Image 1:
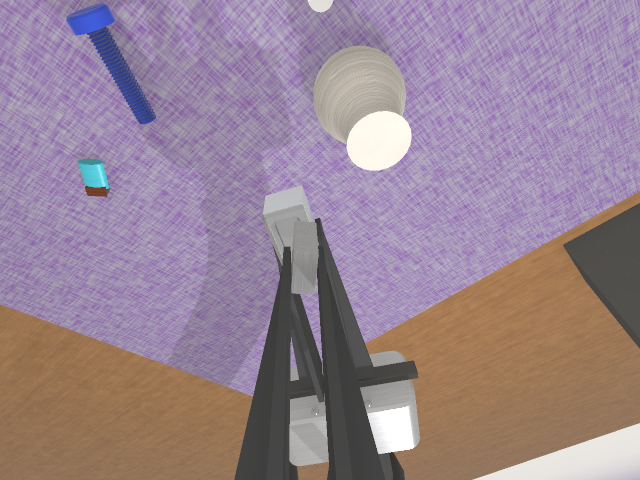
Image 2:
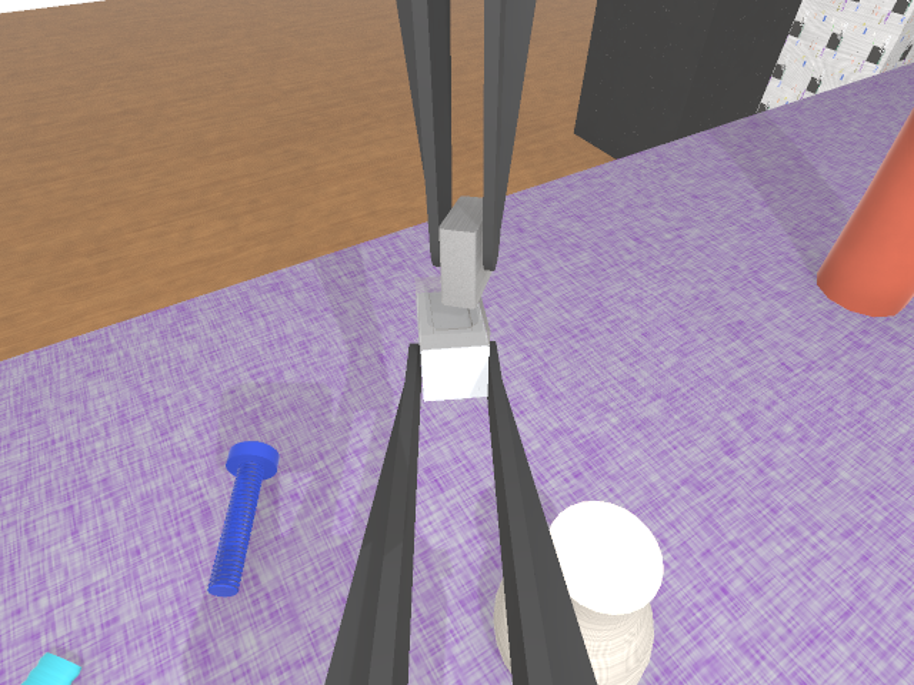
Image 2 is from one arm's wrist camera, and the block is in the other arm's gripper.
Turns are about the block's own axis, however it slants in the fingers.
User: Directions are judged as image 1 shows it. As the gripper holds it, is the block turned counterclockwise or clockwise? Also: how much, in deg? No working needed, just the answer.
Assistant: 5 degrees clockwise
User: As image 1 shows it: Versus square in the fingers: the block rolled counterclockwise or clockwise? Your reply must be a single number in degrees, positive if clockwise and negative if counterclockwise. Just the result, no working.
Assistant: +5
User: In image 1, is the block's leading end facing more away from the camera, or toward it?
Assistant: Away
